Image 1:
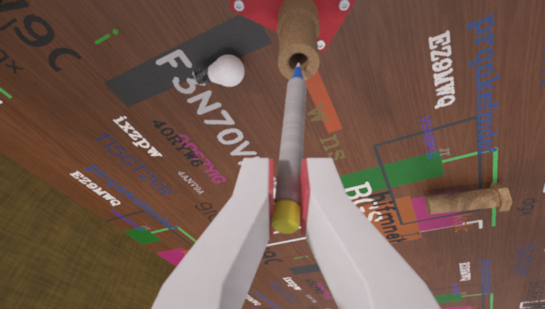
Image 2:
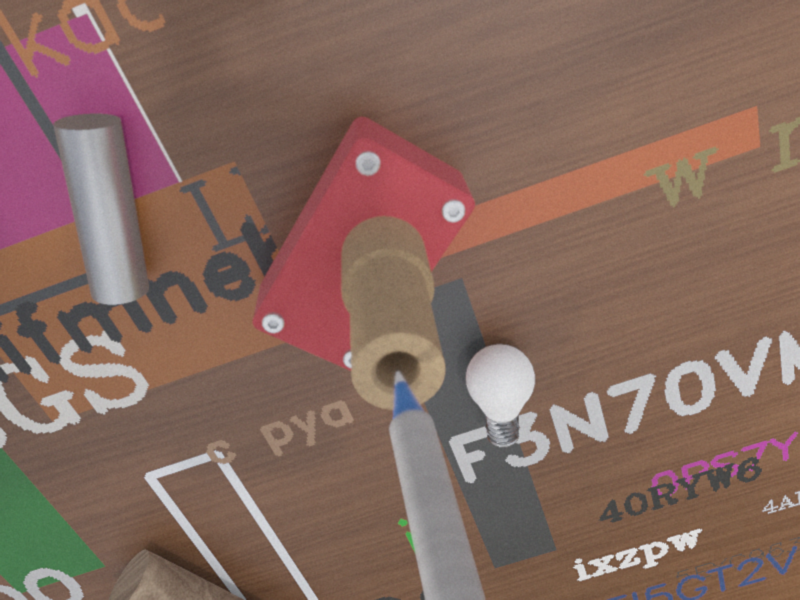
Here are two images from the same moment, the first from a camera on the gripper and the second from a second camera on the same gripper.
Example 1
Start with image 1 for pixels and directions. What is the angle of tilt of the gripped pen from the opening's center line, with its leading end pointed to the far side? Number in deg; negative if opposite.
-5.1
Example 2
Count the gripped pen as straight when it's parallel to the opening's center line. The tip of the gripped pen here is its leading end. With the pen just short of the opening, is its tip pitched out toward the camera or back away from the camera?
Out toward the camera
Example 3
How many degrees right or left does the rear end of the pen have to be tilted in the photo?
3.4° right.
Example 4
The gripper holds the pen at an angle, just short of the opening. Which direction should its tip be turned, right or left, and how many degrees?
Left, 3.4 degrees
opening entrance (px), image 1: (298, 63)
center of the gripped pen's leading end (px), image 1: (298, 63)
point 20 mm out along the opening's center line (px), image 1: (299, 86)
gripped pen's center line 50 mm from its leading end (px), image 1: (292, 141)
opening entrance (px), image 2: (398, 372)
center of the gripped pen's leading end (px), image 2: (397, 373)
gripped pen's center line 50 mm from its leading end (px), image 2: (450, 579)
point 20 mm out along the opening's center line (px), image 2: (406, 435)
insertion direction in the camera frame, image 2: [-0.08, -0.49, 0.87]
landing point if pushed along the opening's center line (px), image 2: (397, 372)
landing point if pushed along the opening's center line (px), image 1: (298, 63)
